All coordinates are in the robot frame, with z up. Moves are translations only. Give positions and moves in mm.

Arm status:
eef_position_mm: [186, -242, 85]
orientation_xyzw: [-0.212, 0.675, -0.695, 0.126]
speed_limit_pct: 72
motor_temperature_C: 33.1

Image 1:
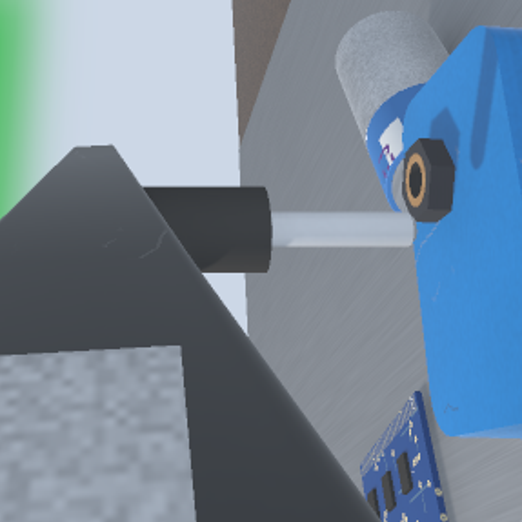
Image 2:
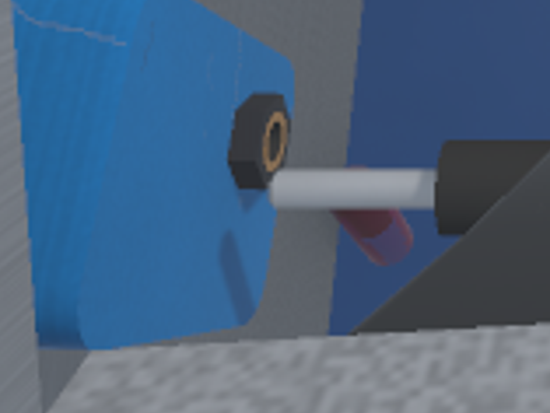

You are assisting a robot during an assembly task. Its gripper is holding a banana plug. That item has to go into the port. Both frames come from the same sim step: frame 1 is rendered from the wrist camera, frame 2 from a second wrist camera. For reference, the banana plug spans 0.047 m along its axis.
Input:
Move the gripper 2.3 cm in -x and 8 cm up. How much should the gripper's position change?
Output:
[-23, 0, 80]
